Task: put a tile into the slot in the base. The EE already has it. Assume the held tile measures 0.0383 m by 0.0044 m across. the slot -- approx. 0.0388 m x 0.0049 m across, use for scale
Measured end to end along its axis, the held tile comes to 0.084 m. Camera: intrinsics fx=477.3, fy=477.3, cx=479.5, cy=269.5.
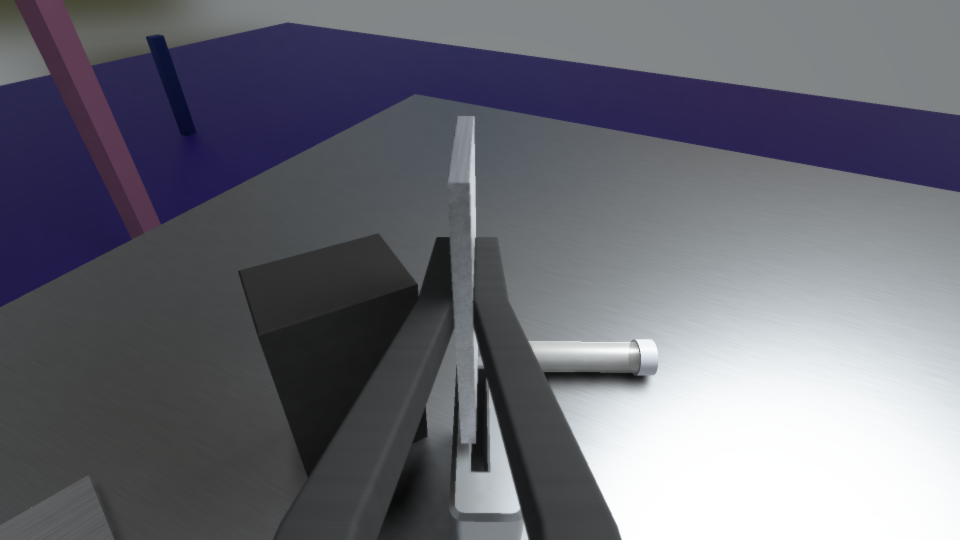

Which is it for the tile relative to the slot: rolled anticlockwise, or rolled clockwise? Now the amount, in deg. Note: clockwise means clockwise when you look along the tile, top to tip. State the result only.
1° clockwise

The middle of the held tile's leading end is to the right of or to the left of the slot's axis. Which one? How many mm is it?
3 mm left

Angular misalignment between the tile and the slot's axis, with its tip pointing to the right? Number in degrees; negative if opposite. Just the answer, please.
2

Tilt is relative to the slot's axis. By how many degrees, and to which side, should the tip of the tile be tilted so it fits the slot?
2° to the left

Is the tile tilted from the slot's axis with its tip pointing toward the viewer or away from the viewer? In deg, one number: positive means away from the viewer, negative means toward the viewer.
-1

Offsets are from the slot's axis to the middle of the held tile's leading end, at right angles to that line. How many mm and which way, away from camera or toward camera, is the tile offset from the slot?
6 mm away from the camera.
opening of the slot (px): (479, 413)
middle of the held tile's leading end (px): (470, 392)
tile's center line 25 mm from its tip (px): (468, 336)
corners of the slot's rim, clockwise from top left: (472, 366), (486, 367), (487, 470), (470, 470)
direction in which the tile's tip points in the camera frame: [0.01, 0.81, 0.59]
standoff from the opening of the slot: 3 mm
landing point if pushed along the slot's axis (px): (470, 397)
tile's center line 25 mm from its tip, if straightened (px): (471, 337)
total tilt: 2°
